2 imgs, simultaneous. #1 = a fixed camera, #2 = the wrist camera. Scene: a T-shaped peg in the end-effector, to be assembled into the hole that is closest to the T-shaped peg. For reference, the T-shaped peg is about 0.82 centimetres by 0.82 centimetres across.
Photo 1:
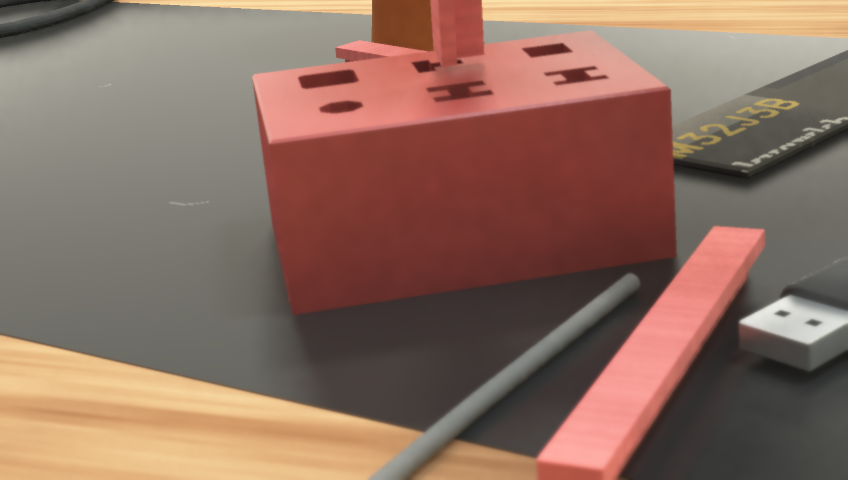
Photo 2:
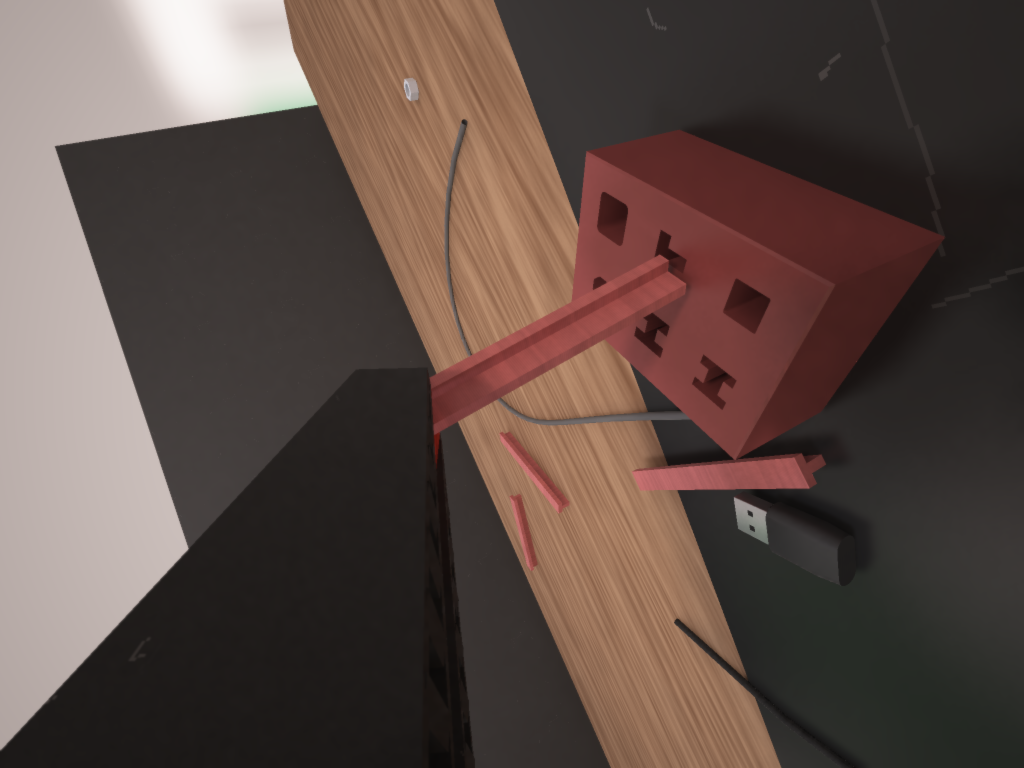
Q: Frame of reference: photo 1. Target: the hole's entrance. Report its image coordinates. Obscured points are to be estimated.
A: (438, 64)

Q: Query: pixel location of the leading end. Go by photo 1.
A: (460, 54)

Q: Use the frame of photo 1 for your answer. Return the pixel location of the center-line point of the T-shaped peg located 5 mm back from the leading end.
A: (458, 28)

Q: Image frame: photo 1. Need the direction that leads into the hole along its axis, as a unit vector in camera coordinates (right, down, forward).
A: [0.09, 0.93, 0.35]

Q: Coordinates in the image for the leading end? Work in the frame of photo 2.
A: (671, 279)

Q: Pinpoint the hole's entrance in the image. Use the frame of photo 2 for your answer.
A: (670, 257)

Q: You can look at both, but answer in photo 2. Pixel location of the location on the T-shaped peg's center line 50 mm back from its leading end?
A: (463, 394)

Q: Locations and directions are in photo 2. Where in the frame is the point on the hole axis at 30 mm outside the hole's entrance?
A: (550, 298)

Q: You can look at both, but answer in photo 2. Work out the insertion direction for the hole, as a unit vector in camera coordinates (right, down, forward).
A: [0.88, -0.35, 0.32]

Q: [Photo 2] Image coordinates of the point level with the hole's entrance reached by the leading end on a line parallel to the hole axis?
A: (678, 277)

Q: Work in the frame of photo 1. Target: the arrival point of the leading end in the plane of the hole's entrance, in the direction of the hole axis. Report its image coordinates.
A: (461, 65)

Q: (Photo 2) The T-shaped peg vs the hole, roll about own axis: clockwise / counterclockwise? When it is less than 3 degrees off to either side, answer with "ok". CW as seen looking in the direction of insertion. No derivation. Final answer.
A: ok

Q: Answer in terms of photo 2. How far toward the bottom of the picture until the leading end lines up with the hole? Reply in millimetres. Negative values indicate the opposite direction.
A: -4.5

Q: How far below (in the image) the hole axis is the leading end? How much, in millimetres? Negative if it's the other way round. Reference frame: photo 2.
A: 4.5

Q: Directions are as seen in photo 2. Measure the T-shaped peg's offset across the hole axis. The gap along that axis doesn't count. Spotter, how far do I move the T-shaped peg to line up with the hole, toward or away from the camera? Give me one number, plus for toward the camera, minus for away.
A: -0.8 mm

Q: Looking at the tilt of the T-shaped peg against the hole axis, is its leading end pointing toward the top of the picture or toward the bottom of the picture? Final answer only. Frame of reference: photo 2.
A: up

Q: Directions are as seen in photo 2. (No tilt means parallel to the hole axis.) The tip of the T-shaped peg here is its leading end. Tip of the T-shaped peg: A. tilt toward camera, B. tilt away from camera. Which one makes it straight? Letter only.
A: B

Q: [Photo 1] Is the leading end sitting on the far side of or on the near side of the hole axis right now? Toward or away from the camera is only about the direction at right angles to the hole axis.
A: near side

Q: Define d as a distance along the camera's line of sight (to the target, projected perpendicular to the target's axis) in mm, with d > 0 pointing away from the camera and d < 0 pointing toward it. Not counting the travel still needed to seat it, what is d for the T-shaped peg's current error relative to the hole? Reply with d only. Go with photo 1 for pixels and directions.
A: -2.2
